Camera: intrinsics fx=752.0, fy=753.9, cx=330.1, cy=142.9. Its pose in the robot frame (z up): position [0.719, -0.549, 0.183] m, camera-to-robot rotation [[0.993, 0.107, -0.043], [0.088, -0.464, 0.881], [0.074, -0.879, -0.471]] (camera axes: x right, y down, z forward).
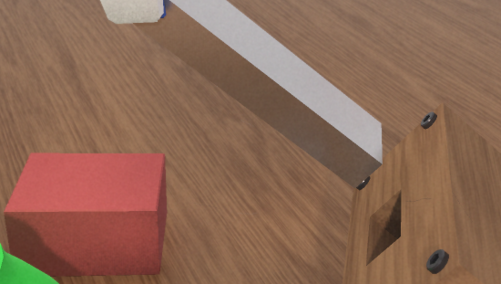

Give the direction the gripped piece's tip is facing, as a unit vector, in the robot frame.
[0.79, 0.09, -0.60]
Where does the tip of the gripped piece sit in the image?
(368, 155)
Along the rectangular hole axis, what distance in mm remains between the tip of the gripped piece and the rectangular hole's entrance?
11 mm
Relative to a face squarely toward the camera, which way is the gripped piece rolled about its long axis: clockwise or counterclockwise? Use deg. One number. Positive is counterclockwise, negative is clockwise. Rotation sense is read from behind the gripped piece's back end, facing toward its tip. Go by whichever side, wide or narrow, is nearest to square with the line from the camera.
-26
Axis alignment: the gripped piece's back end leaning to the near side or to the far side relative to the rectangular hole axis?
near side
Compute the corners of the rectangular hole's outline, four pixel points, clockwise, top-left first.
(369, 216), (401, 188), (400, 236), (365, 266)
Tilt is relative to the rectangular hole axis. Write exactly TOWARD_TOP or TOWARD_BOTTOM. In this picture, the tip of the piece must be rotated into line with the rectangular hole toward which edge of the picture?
TOWARD_BOTTOM
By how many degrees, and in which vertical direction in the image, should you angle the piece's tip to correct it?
2° down
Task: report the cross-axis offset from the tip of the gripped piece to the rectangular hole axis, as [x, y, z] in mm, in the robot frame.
[-2.9, -19.4, -3.9]
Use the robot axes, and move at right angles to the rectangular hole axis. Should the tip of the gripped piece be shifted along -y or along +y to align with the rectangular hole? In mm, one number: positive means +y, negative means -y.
-19
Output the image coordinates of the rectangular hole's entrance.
(384, 226)
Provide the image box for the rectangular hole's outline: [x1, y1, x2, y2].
[365, 188, 401, 266]
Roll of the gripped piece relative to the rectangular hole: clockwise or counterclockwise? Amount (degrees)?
clockwise, 2°
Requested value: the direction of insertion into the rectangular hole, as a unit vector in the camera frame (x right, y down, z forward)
[0.75, 0.61, 0.25]
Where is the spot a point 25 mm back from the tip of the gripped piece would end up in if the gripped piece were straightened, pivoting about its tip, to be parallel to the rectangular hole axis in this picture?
(302, 100)
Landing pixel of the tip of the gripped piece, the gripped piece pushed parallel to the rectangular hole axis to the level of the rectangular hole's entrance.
(397, 178)
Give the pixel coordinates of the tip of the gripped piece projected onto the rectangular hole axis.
(353, 201)
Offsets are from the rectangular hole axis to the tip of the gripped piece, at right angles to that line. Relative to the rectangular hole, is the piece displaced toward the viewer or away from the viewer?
Away from the viewer
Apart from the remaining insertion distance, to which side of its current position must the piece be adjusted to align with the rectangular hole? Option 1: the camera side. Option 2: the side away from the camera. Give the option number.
1
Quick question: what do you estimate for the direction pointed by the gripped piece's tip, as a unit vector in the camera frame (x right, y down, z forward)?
[0.75, 0.57, 0.33]
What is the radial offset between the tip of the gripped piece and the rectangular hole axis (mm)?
20 mm
